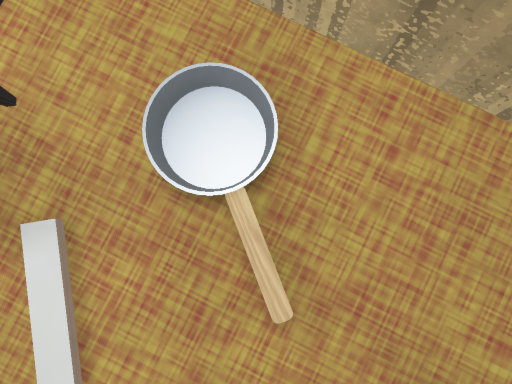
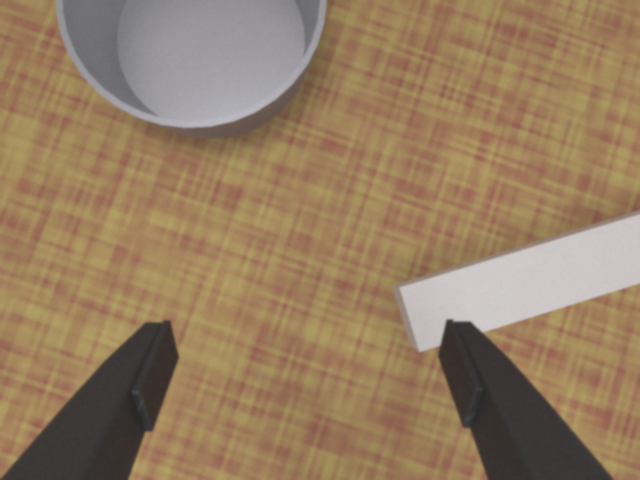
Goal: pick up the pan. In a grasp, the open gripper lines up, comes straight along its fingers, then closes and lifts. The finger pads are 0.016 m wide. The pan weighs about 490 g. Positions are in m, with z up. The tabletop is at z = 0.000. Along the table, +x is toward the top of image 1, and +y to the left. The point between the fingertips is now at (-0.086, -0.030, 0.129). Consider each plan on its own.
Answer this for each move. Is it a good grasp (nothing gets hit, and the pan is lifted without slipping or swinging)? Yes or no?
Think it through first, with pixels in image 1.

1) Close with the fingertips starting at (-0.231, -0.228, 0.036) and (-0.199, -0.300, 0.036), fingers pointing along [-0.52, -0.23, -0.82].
Open fingertips: (237, 309) and (307, 277)
Their height above the table: 0.036 m
Way in: clear.
The fingers overlap it by 0.012 m from their tips.
Width at the pads: 0.022 m
Once gripped, the pads press on it head-on.
Weight: about 490 g
Center of mass: (216, 143)
That's more twist than the pads can resist.
Answer: No

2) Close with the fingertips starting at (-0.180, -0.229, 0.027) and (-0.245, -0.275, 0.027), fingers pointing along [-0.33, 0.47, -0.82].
Open fingertips: (239, 259) and (283, 322)
Their height above the table: 0.027 m
Way in: a finger hits the pan at (252, 247).
Answer: No
